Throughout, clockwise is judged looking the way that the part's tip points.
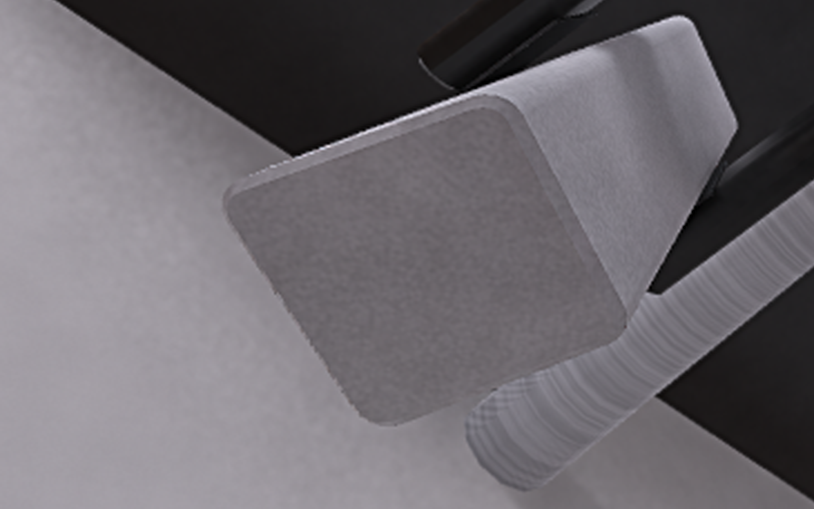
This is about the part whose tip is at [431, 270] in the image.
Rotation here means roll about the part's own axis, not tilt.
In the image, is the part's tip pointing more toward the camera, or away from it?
toward
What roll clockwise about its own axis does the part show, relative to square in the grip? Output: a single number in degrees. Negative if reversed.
-16.8
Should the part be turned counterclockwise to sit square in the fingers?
no
